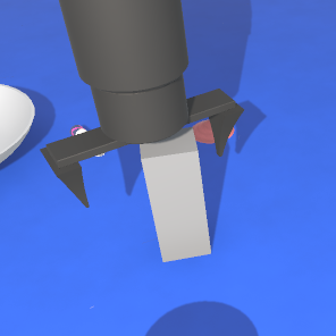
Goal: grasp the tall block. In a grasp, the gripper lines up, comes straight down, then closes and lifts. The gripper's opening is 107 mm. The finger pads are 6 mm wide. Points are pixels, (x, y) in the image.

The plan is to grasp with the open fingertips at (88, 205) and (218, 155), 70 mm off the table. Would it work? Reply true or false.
true
